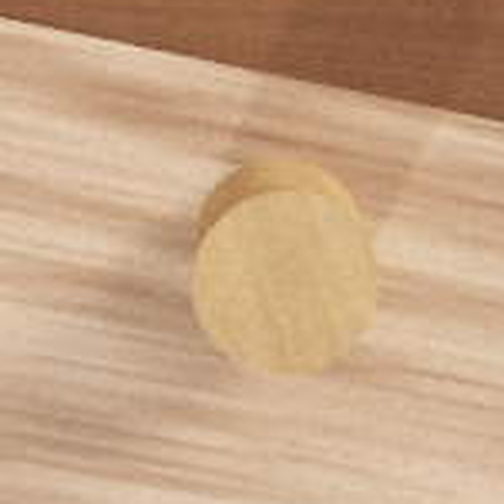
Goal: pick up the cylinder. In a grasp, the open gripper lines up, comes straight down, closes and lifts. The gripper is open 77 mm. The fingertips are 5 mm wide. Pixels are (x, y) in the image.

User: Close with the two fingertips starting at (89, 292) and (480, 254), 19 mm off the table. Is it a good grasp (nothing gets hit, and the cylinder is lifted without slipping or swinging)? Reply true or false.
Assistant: true
